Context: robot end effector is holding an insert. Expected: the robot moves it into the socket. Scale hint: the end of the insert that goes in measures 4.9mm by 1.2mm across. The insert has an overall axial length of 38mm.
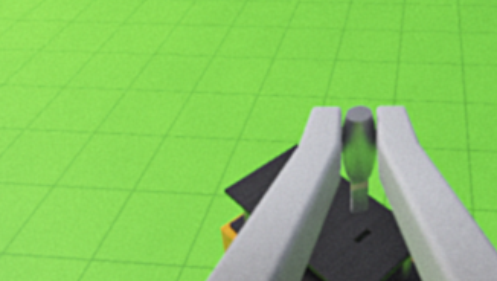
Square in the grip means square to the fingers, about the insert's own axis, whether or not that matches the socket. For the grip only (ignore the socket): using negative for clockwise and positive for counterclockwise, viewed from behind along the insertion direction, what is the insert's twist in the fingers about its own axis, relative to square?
16°

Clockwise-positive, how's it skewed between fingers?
-16°

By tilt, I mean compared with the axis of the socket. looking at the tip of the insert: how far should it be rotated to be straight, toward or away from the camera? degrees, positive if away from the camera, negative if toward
-7°

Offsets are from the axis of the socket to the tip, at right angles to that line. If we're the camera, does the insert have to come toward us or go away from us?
away from us

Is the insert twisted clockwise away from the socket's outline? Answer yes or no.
Yes
